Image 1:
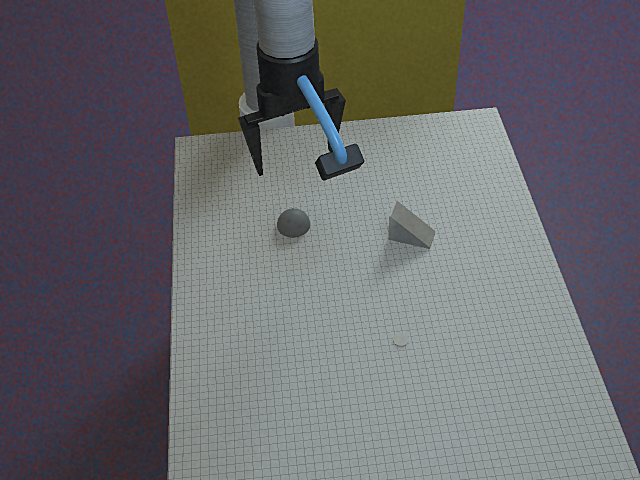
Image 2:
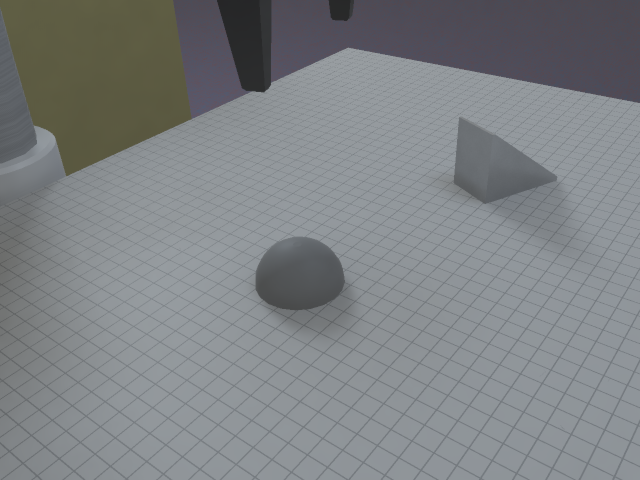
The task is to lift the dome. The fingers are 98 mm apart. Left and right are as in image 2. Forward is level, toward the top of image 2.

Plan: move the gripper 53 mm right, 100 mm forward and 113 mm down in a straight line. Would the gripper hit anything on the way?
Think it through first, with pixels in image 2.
Path of the gripper's tip: [304, 49] to [395, 168]
Height above the table: 125 mm to 12 mm
Nothing is in the way.
Answer: No.
